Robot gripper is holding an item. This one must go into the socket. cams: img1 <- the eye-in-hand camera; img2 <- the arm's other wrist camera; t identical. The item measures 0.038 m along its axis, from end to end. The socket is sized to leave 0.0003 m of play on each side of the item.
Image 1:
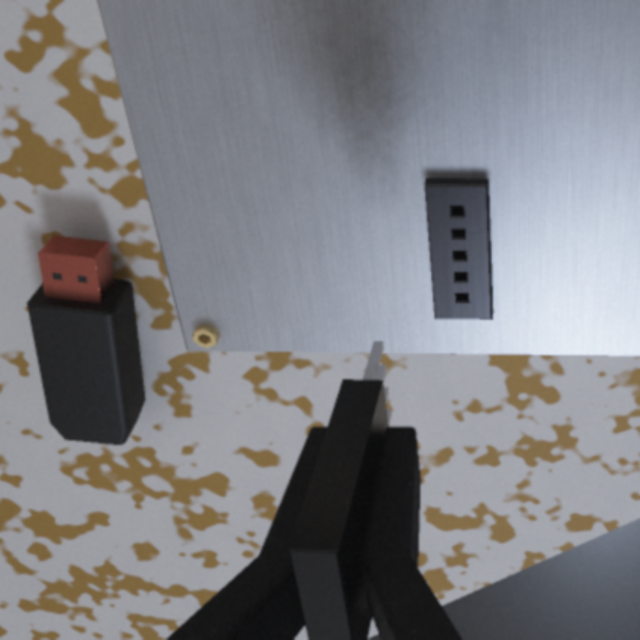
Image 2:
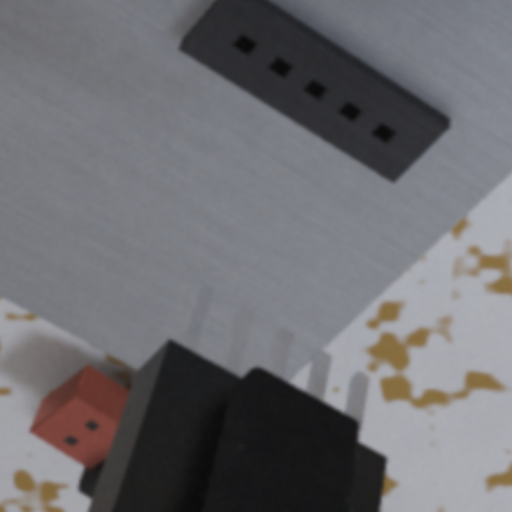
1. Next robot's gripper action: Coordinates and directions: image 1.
Shift the item 8.6 mm right and 10.0 mm towards the camera. Then slide it straight in.
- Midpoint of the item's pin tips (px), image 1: [384, 390]
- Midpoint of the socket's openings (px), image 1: [459, 256]
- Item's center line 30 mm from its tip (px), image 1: [340, 560]
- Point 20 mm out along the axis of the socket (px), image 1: [448, 331]
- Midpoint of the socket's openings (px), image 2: [315, 91]
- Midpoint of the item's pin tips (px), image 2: [284, 334]
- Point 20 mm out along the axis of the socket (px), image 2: [286, 206]
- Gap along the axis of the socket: 25.4 mm
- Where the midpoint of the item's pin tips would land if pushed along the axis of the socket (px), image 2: [319, 176]
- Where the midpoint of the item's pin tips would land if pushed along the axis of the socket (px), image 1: [407, 289]
